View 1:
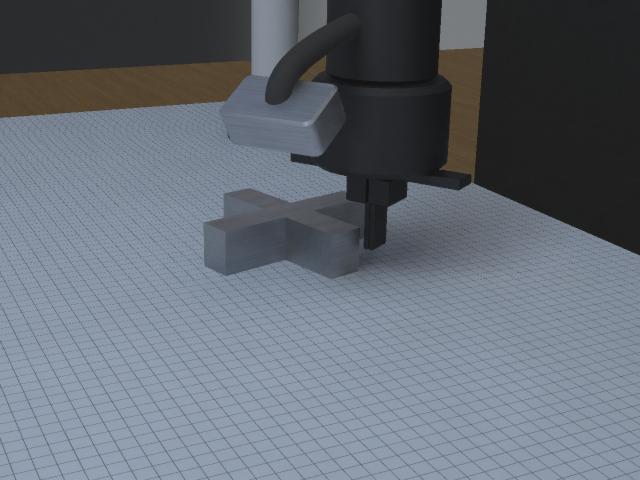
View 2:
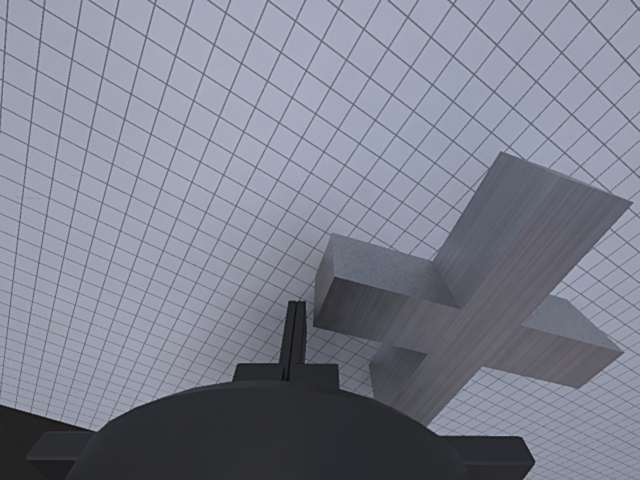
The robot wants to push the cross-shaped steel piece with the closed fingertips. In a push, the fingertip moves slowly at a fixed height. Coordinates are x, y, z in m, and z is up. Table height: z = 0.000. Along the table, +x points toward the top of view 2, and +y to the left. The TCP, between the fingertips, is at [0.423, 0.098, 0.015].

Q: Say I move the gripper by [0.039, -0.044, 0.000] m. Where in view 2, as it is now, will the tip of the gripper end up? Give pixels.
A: [426, 229]

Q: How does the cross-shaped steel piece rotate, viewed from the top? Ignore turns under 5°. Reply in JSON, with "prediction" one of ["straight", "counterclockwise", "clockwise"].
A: {"prediction": "clockwise"}

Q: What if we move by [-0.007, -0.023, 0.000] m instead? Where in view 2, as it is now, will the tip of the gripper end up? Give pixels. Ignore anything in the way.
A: [353, 329]

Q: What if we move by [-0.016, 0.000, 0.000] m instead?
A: [299, 343]

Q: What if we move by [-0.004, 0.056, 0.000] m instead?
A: [162, 321]

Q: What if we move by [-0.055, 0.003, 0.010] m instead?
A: [294, 418]
